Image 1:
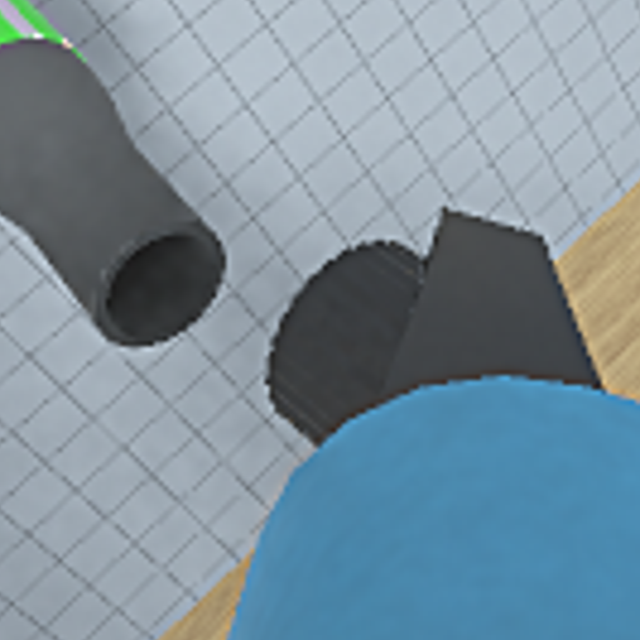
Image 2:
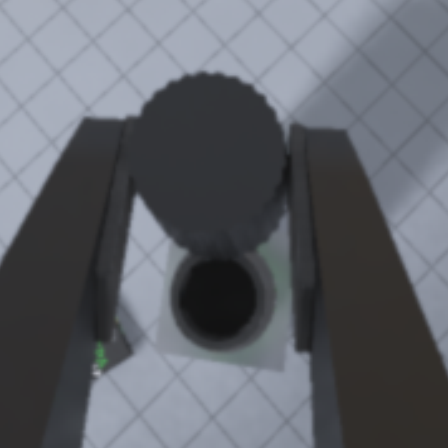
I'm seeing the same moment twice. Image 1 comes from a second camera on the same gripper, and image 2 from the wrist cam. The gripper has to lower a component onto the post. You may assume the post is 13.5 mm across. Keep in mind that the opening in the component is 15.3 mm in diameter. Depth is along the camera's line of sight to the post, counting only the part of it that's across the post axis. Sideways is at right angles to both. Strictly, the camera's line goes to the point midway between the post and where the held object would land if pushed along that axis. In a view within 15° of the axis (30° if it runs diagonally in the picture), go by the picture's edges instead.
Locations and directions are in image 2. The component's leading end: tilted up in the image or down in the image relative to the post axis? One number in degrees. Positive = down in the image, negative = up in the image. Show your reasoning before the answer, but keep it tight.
Leading end at x=220, y=186
20 mm back along its center line: x=207, y=153
If it were straight, that would be at x=215, y=174
The difference has a component of 20.9 px up in the image
At about 8.66 px/mm, that's 20.9 / 8.66 = 2.4 mm
Its back end leans asin(2.4 / 20) = 7° that way, so its leading end points down in the image
=> +7
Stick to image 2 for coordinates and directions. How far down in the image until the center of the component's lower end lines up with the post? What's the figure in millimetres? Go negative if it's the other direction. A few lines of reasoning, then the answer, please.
Leading end at x=220, y=186, post at x=217, y=298
Gap along the axis ≈ 10.6 mm
Pushed straight on, it lands at x=221, y=191
Its miss has a component of 106.6 px up in the image
Scale that way ≈ 7.5 px/mm
Offset = 106.6 / 7.5 = 14.2 mm
=> +14.2
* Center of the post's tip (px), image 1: x=162, y=286
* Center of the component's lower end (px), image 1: x=347, y=332
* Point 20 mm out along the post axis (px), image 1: x=269, y=415
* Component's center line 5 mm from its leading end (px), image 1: x=382, y=359
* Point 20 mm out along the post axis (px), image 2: x=213, y=301
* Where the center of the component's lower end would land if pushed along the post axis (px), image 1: x=290, y=271
